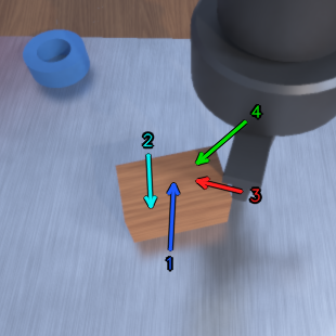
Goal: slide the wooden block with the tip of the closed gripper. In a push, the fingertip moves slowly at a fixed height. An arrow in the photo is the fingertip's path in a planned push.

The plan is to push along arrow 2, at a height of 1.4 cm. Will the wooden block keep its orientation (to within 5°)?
No
